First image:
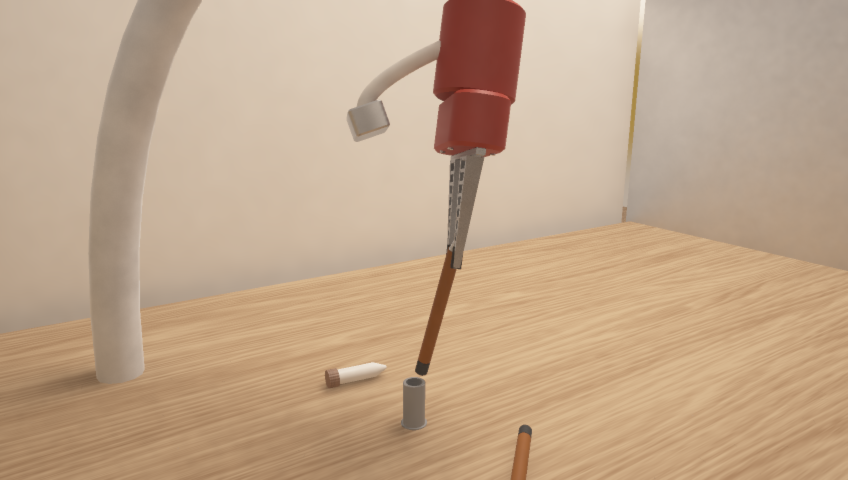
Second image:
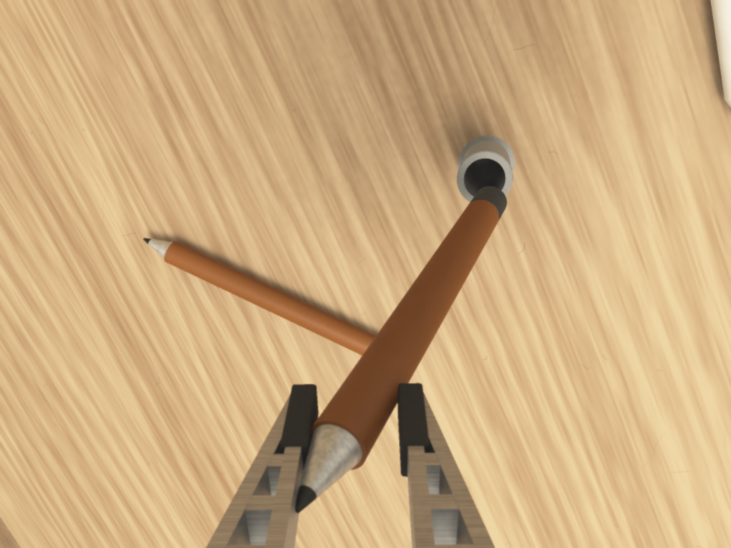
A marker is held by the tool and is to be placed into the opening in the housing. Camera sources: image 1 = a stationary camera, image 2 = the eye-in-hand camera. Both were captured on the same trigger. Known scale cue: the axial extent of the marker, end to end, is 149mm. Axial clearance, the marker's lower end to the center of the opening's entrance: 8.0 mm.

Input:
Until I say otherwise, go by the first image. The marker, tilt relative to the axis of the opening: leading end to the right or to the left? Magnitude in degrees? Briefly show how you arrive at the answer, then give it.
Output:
Leading end at (420, 372)
50 mm back along its center line: (432, 328)
If it were straight, that would be at (421, 323)
The difference has a component of 11.6 px to the right
At about 1.08 px/mm, that's 11.6 / 1.08 = 10.7 mm
Its rear end leans asin(10.7 / 50) = 12° that way, so its leading end points to the left
=> 12 degrees left
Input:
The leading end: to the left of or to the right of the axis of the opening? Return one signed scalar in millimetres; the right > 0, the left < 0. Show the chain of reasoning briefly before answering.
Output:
Leading end at (420, 372), opening at (414, 381)
Gap along the axis ≈ 8.0 mm
Pushed straight in, it lands at (420, 379)
Its miss has a component of 6.6 px to the right
Scale that way ≈ 1.05 px/mm
Offset = 6.6 / 1.05 = 6.3 mm
=> +6.3
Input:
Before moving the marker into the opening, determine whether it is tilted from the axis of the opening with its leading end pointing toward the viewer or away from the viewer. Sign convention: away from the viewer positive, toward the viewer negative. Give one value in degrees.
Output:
+10
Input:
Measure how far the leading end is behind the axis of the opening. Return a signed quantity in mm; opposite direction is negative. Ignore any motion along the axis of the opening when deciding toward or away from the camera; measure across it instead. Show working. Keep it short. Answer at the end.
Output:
Leading end at (420, 372), opening at (414, 381)
Gap along the axis ≈ 8.0 mm
Pushed straight in, it lands at (420, 379)
Its miss has a component of 2.0 px away from the viewer
Scale that way ≈ 0.5 px/mm
Offset = 2.0 / 0.5 = 4.0 mm
=> +4.0
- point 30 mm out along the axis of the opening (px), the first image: (414, 352)
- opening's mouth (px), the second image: (484, 179)
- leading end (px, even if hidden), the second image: (491, 200)
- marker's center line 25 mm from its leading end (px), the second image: (474, 227)
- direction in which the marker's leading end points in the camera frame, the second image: [0.40, -0.46, 0.79]
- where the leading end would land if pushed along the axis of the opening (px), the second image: (491, 196)
